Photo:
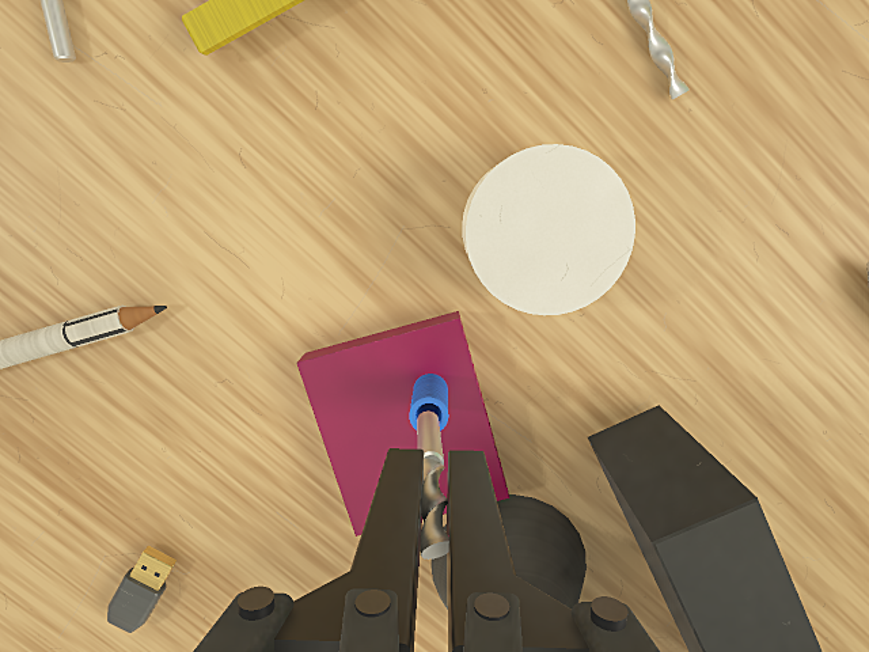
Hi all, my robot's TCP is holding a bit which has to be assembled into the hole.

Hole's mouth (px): [428, 416]
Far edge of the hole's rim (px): [428, 428]
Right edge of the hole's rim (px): [441, 417]
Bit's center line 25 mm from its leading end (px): [430, 459]
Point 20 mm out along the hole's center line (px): [426, 443]
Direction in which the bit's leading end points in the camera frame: [-0.04, -0.21, 0.98]
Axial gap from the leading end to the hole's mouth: 8.5 mm
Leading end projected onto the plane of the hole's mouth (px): [428, 410]
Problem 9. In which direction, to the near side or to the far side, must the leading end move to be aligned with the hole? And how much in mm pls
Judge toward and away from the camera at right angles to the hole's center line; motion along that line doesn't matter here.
1.8 mm to the far side
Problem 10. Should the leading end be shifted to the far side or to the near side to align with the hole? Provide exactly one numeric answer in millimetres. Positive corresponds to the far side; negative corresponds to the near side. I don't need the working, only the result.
1.8
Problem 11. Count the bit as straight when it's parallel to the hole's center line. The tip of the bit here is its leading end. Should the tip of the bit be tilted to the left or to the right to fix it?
The tip should be tilted to the right.
